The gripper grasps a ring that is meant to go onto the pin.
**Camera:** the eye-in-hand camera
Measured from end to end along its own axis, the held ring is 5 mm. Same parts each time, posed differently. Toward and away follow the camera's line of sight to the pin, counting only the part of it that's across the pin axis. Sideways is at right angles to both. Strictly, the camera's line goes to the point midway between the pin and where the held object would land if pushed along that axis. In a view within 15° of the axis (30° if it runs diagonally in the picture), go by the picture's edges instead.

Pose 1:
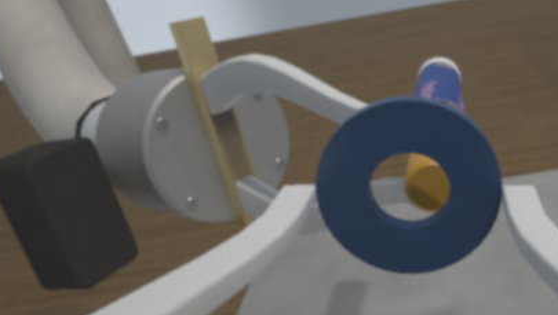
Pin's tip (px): (432, 187)
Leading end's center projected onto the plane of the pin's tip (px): (413, 169)

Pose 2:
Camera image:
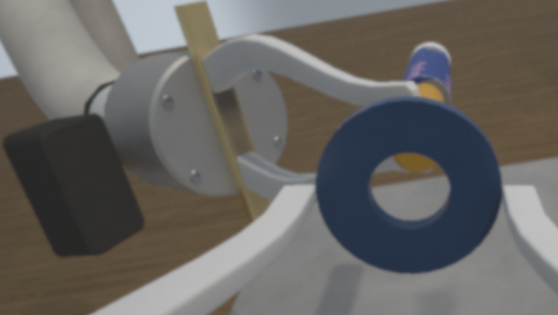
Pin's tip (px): (416, 149)
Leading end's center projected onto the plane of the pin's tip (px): (416, 149)

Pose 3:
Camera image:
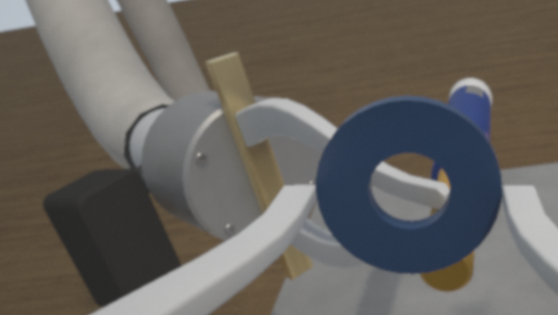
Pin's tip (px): (445, 272)
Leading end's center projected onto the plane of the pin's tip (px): (414, 172)

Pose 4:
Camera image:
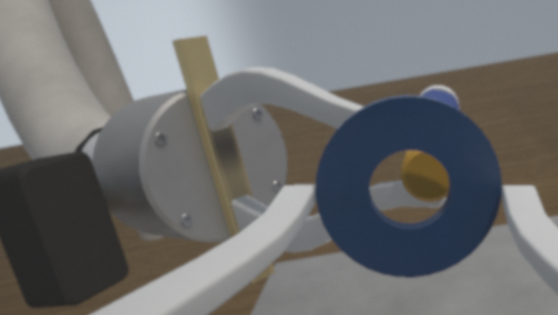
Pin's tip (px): (429, 175)
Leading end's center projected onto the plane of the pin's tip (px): (411, 176)

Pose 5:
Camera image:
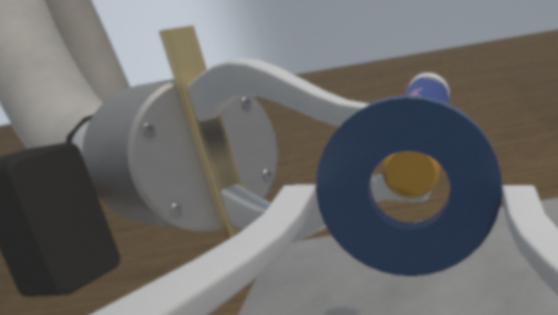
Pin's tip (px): (410, 172)
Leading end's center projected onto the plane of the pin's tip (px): (413, 172)

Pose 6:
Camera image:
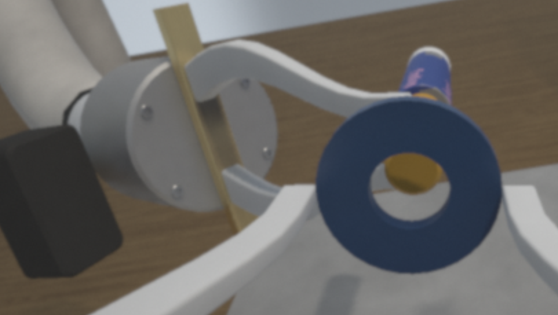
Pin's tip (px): (413, 169)
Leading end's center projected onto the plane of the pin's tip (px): (413, 169)

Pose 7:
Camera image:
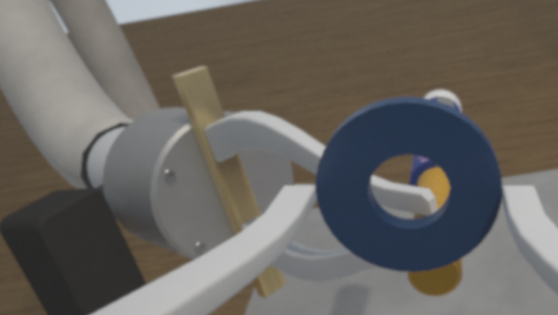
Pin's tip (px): (434, 276)
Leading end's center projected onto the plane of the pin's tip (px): (412, 173)

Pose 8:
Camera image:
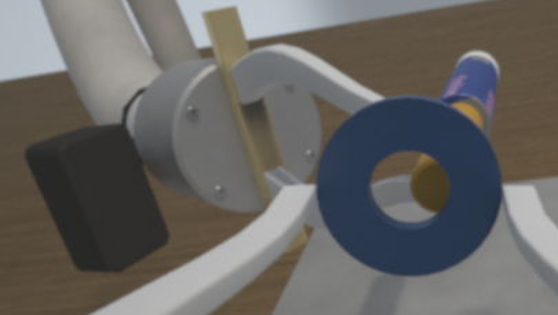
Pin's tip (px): (439, 188)
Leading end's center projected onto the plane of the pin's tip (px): (412, 180)
